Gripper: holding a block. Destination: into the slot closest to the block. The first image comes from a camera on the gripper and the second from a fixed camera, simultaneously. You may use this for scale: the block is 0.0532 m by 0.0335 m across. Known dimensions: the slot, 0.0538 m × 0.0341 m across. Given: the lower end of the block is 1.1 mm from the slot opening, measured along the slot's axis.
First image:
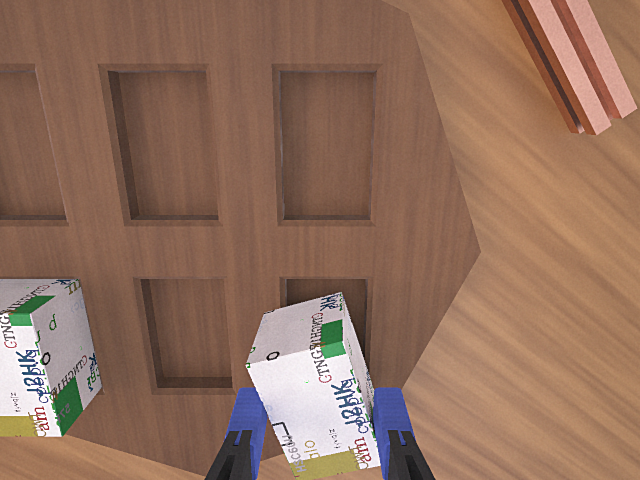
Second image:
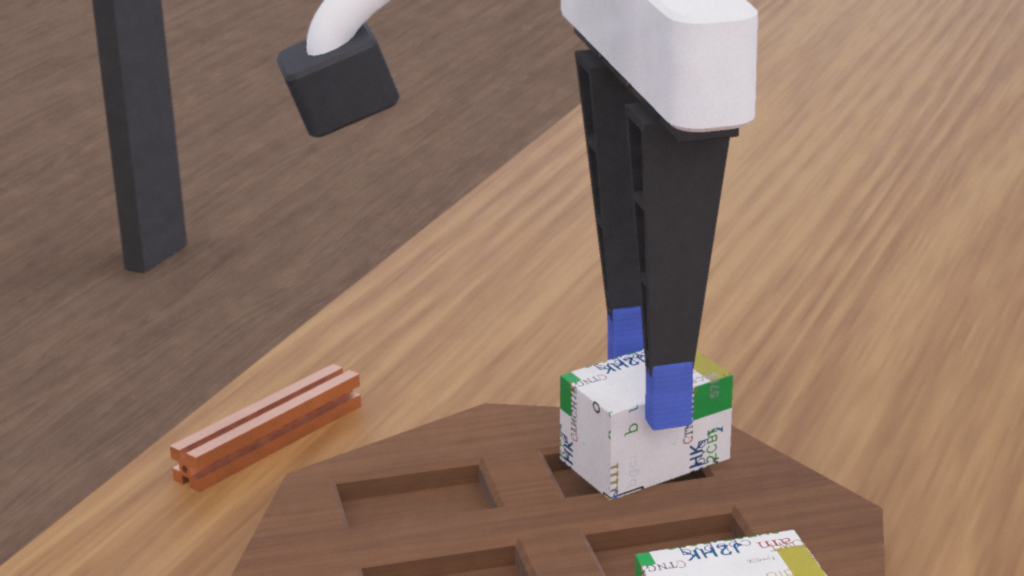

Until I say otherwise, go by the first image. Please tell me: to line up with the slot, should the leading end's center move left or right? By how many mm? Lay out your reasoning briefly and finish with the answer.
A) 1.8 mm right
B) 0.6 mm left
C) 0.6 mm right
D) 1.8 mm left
Leading end at (322,355), slot at (326,339)
Gap along the axis ≈ 1.1 mm
Pushed straight in, it lands at (322,353)
Its miss has a component of 4.3 px left
Scale that way ≈ 2.33 px/mm
Offset = 4.3 / 2.33 = 1.8 mm
Answer: A
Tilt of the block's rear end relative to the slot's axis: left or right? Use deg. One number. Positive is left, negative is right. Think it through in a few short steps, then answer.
Leading end at (322,355)
30 mm back along its center line: (319,405)
If it were straight, that would be at (322,405)
The difference has a component of 3.4 px left
At about 2.8 px/mm, that's 3.4 / 2.8 = 1.2 mm
Its rear end leans asin(1.2 / 30) = 2° that way, so its leading end points right
Answer: +2
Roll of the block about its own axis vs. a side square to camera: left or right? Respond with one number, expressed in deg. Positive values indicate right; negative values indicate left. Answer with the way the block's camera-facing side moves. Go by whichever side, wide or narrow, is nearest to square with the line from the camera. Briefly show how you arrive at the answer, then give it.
Across its leading end, its midline runs from (285,364) to (359,345)
Square to the camera, that would run from (283,352) to (361,357)
So it's rolled about 20° left
Answer: -20
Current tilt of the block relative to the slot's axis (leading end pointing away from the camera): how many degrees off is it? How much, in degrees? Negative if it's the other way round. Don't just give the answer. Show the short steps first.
Leading end at (322,355)
30 mm back along its center line: (319,405)
If it were straight, that would be at (322,405)
The difference has a component of 0.1 px away from the camera
At about 2.28 px/mm, that's 0.1 / 2.28 = 0.0 mm
Its rear end leans asin(0.0 / 30) = 0° that way
Answer: 0
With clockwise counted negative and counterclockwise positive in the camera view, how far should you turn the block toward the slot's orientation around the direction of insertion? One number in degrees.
-18°
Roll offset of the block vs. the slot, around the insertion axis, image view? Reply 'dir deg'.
ccw 18
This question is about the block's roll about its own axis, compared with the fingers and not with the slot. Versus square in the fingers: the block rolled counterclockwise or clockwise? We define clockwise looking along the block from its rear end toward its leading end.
Counterclockwise
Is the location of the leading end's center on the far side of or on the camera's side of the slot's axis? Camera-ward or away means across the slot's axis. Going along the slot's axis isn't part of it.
Far side
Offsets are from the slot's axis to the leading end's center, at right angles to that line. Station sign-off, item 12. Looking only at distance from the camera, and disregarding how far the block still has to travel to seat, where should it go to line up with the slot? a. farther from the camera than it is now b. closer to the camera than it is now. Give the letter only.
b
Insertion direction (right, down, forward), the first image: [0.00, -0.32, 0.95]
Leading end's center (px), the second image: (644,459)
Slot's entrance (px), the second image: (624,462)
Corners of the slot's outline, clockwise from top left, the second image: (542,450), (679,431), (708,474), (566,494)
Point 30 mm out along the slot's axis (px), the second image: (624,390)
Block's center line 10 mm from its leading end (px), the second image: (645,436)
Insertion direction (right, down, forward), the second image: [0.03, 0.91, 0.41]
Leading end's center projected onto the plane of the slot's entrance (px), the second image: (644,461)
